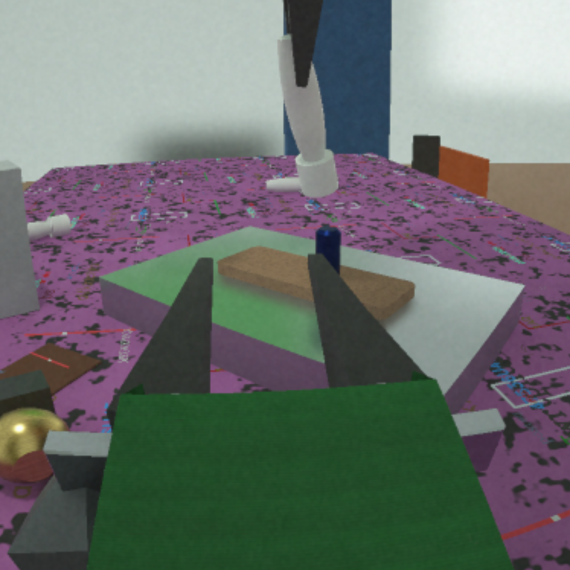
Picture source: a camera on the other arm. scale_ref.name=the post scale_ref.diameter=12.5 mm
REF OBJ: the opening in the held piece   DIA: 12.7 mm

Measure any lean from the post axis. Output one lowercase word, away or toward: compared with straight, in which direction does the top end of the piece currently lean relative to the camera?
toward
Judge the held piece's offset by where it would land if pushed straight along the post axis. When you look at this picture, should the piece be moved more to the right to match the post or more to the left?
right
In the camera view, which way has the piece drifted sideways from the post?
To the left
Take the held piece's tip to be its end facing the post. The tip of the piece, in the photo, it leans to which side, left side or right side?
right
